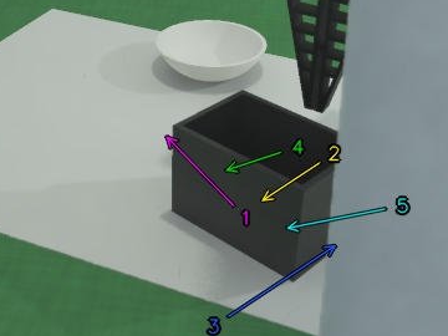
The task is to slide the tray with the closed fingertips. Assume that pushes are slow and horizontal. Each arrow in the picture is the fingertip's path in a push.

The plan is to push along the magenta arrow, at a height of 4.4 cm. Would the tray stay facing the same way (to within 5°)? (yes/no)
no
